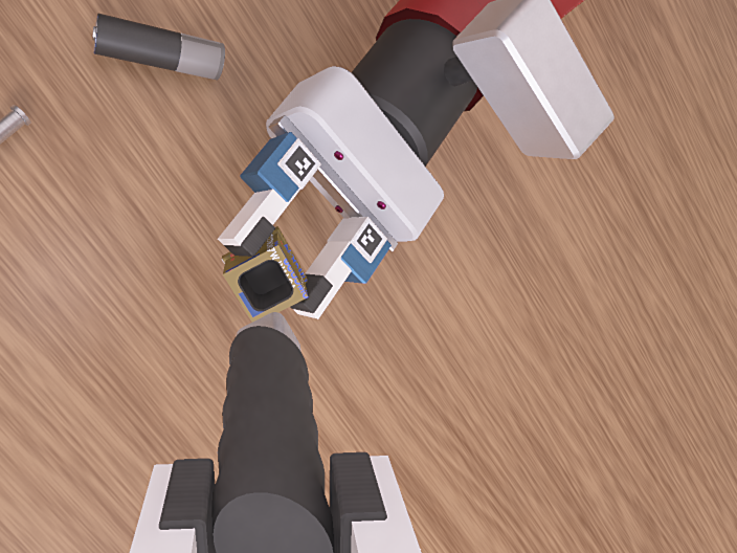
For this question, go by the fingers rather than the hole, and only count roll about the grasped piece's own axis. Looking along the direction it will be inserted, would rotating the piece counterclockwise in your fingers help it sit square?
No
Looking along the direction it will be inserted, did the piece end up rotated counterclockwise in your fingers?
Yes
